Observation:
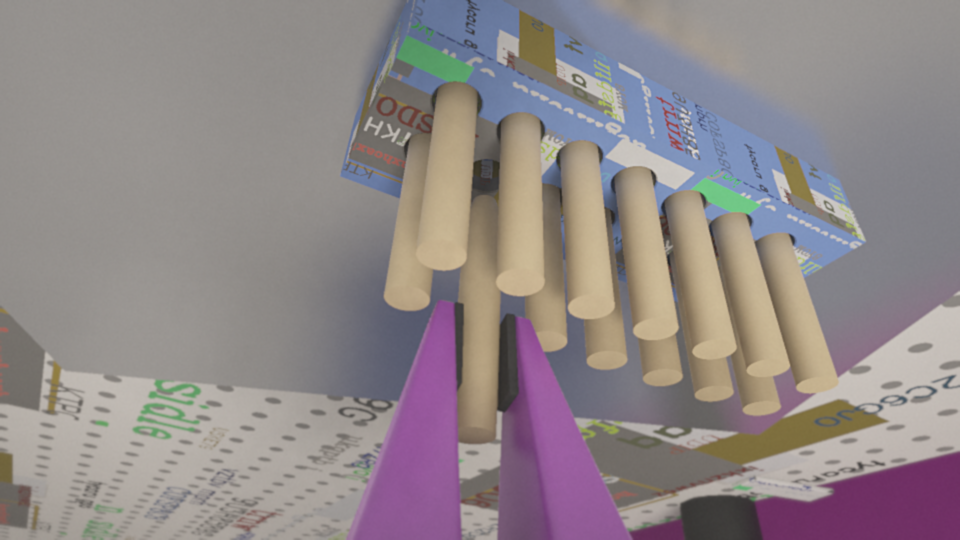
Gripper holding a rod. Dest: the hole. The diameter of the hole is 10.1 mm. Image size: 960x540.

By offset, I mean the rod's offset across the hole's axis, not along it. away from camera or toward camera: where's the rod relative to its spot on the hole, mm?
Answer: away from camera, 1 mm
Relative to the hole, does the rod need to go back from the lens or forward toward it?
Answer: Forward toward the lens, 1 mm.
